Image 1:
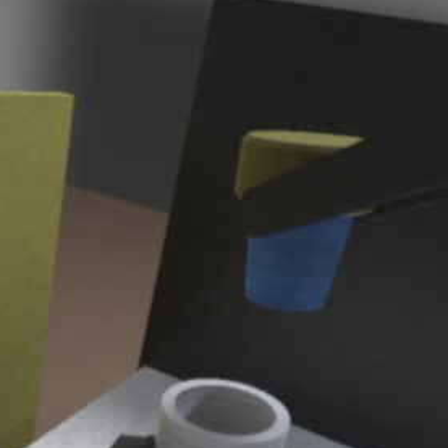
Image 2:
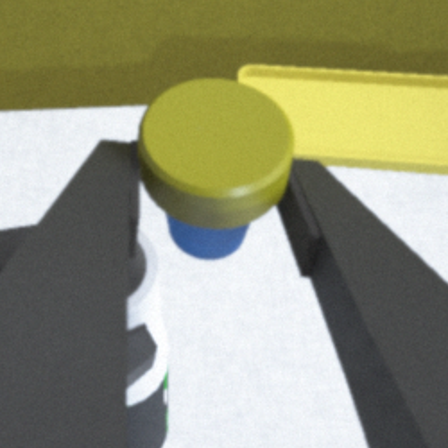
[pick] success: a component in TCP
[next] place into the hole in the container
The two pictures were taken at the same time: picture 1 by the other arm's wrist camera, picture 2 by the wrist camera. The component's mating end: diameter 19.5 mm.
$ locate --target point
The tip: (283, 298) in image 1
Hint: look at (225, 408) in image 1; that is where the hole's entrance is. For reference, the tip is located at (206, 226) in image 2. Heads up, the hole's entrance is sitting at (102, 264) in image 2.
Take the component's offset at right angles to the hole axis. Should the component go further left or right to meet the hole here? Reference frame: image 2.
left
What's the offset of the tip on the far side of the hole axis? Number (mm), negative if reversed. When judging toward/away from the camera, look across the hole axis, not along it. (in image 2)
-1
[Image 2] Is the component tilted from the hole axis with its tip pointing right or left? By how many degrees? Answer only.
0°
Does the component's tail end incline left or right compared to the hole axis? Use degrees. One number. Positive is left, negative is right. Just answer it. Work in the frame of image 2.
0
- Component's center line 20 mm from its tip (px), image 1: (303, 200)
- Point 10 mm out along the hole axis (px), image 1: (234, 363)
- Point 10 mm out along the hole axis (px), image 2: (99, 242)
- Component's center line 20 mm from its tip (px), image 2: (211, 168)
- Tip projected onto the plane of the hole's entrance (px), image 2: (203, 265)
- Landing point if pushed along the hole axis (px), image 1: (266, 370)
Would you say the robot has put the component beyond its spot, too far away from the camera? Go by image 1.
Yes
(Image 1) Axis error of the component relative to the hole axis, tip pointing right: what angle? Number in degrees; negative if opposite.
2
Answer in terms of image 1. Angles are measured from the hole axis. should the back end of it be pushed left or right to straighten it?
right
